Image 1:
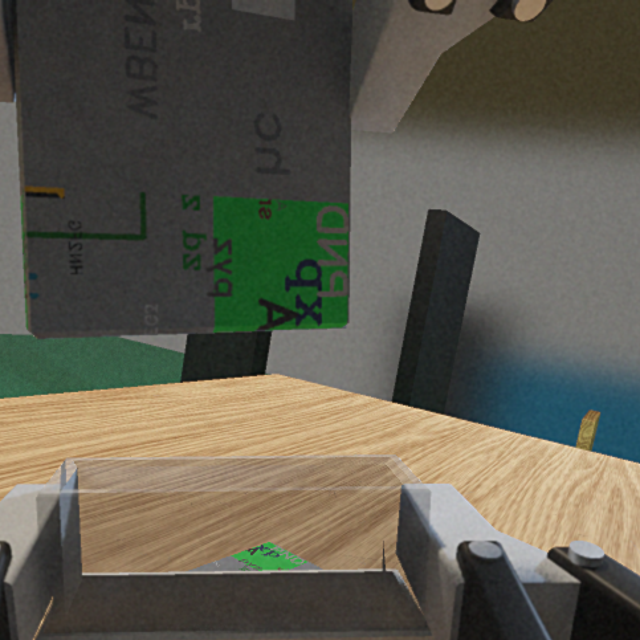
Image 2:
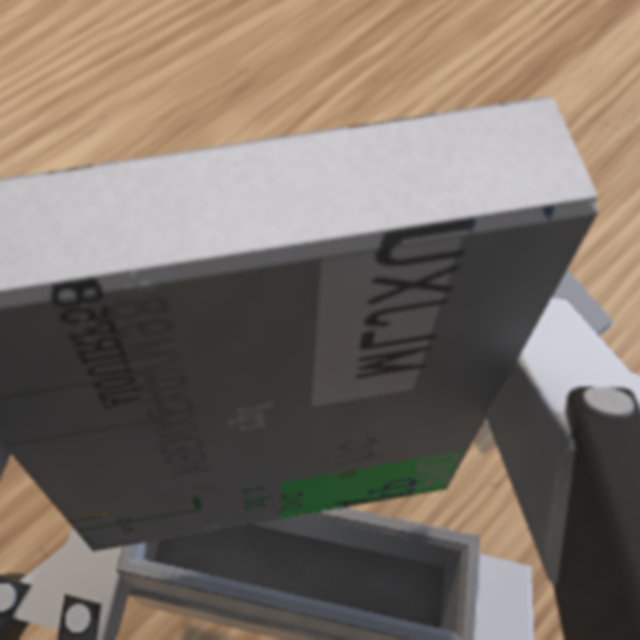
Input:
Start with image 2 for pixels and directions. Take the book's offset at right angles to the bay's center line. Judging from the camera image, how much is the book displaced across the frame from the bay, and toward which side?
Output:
5.3 mm toward the left
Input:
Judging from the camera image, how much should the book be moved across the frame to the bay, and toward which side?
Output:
5.3 mm toward the right
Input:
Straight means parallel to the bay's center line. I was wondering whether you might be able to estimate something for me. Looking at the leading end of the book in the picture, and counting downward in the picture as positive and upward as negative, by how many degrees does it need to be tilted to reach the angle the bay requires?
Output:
-3°
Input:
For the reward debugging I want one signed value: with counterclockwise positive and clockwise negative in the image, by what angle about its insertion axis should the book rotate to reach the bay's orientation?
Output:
-21°
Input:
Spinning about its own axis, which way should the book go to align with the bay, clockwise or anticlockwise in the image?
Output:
It should go clockwise.
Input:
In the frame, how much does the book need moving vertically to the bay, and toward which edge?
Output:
7.4 mm, toward the bottom edge
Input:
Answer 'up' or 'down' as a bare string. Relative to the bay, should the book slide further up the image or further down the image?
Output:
down
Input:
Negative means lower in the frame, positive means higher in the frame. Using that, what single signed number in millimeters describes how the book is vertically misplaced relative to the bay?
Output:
+7.4 mm
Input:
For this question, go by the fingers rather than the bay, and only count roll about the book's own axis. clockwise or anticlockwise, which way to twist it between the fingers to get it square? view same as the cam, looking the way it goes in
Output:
clockwise
